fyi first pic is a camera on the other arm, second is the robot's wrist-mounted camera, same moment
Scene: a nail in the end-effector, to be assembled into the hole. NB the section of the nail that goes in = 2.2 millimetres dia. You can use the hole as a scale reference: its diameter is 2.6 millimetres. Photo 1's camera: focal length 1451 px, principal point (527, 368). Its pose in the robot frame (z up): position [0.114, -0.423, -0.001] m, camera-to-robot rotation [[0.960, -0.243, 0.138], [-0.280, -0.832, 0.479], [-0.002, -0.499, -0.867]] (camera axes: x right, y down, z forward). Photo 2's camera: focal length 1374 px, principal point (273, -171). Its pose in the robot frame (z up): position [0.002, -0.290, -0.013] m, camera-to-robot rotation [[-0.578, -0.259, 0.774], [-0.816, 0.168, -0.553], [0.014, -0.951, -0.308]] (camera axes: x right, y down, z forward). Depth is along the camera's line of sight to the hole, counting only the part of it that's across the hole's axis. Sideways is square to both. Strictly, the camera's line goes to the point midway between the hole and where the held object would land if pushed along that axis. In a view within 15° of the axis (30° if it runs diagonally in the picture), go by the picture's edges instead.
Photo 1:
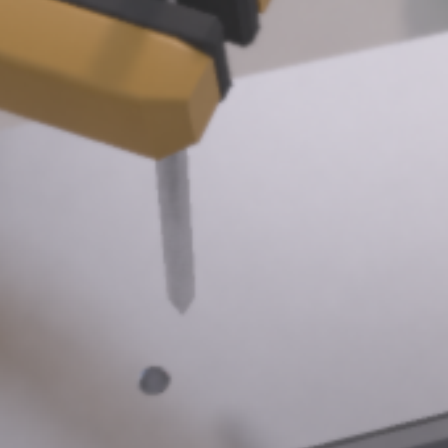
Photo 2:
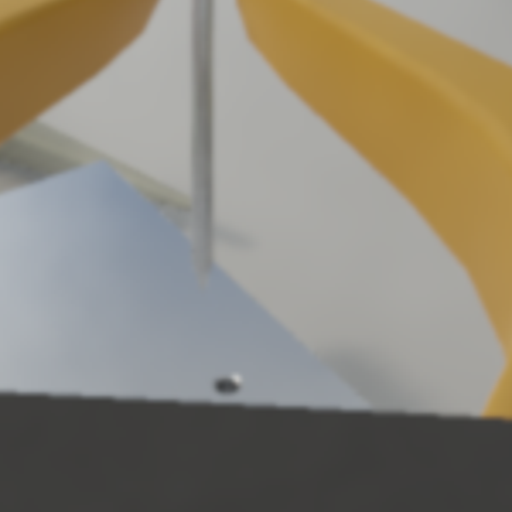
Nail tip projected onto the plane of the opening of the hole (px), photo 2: (202, 361)
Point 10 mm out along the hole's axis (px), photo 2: (227, 302)
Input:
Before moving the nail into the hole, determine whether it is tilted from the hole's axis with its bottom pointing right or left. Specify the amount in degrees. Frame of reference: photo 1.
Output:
Left, 7.7°
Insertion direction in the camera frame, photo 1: [0.00, 0.50, 0.87]
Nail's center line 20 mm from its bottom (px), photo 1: (172, 178)
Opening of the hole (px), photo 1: (153, 380)
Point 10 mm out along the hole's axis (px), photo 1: (126, 320)
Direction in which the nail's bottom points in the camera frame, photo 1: [-0.17, 0.44, 0.88]
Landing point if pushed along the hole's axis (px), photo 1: (203, 366)
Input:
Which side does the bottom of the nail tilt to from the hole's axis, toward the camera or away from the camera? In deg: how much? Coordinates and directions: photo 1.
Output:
Away, 7.4°
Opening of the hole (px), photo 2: (227, 384)
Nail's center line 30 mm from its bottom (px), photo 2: (203, 8)
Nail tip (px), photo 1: (182, 313)
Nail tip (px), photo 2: (202, 291)
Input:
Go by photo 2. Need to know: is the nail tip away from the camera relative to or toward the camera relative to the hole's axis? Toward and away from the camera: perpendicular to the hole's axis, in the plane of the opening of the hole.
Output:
Away
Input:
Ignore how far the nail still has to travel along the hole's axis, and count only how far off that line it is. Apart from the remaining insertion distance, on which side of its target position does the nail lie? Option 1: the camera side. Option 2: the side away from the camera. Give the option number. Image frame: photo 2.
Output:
2
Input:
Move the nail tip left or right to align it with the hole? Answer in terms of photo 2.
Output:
Right
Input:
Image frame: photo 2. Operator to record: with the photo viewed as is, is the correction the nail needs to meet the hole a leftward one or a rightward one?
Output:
Rightward
